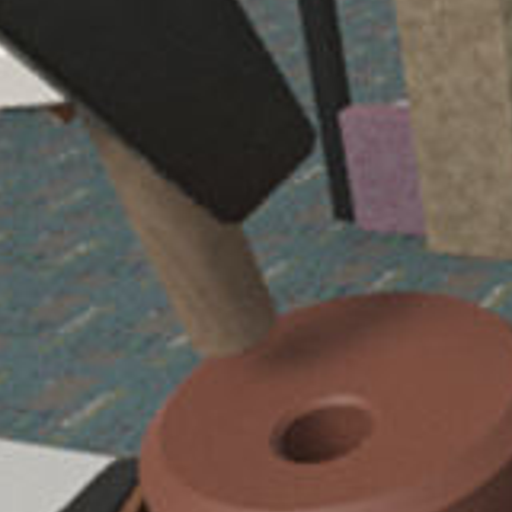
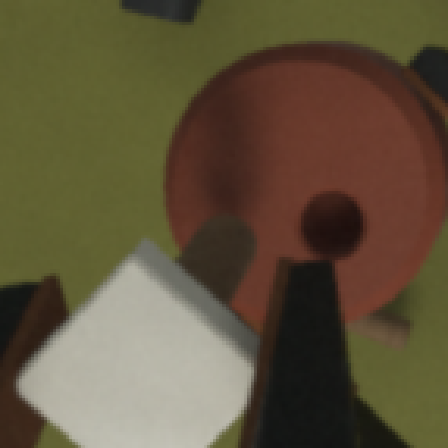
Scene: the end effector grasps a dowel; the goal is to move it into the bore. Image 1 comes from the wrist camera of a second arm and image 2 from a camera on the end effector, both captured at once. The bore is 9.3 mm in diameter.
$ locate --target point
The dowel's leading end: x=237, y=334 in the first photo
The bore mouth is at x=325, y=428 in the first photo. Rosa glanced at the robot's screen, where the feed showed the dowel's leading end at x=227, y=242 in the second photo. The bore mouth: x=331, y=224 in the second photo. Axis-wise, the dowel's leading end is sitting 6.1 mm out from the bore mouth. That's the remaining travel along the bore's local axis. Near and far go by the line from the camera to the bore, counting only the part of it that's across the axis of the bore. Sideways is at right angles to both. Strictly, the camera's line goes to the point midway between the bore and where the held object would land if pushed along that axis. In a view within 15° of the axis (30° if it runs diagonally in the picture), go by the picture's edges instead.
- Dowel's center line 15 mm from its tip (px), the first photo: x=187, y=222
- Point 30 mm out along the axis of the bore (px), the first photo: x=263, y=161
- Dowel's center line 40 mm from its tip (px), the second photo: x=140, y=382
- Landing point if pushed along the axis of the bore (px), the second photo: x=239, y=234
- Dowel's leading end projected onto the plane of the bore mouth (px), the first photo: x=250, y=381
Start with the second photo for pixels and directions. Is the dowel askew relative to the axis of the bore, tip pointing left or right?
Left
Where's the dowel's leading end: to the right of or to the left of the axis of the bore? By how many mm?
Left, 13.4 mm
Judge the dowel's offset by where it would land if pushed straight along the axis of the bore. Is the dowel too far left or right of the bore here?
left
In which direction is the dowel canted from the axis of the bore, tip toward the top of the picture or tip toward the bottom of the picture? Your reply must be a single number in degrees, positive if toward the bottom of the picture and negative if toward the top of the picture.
-9
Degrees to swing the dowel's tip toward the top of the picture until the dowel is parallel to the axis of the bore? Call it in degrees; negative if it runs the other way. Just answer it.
-9
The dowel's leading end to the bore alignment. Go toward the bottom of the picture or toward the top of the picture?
Up
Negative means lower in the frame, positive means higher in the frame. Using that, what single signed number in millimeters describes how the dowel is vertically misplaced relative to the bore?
-1.6 mm
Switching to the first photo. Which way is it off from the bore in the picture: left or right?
Left
